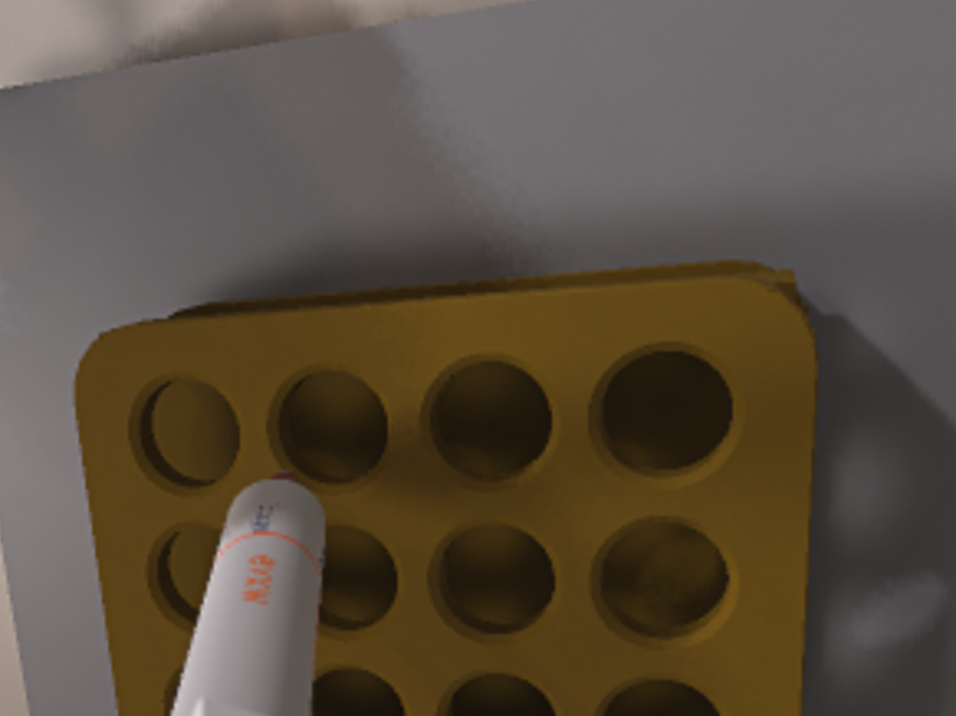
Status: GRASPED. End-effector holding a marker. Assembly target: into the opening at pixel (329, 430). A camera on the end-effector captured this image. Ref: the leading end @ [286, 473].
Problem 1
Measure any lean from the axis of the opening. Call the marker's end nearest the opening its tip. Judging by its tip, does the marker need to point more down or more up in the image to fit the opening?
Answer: down
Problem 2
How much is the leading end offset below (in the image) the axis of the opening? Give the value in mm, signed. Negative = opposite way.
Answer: 8.6
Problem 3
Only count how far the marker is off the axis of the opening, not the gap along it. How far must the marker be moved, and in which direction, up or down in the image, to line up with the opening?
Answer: 8.6 mm up
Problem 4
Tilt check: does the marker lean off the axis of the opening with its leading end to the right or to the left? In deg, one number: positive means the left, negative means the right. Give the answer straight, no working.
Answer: 15.5
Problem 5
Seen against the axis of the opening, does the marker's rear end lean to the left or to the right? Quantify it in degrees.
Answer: right, 15.5°
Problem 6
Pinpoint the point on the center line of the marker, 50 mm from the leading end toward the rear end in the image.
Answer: [266, 581]
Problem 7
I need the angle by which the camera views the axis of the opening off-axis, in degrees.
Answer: 20.3°
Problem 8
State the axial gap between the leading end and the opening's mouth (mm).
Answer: 0.4 mm
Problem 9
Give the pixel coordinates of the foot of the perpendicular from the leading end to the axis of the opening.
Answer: [329, 430]
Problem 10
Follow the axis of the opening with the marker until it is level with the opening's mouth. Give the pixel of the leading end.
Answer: [286, 472]
